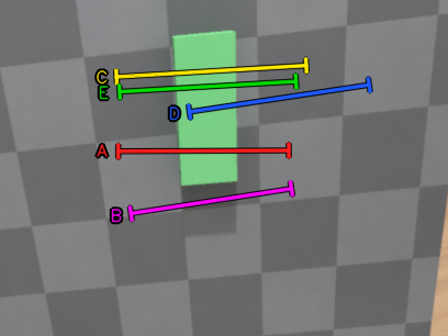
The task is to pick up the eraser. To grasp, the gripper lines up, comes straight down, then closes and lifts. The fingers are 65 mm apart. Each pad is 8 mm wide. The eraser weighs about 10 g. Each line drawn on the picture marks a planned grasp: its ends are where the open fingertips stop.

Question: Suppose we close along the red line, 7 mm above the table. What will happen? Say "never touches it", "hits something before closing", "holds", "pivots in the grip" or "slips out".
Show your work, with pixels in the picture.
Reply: Open fingertips: [118, 151] and [288, 150]
Way in: clear.
The fingers overlap it by 5 mm from their tips.
Width at the pads: 21 mm
Once gripped, the pads press on it head-on.
Weight: about 10 g
Center of mass: [205, 110], 15 mm horizontally from the middle of where it's gripped
The pads can hold that.
Answer: holds
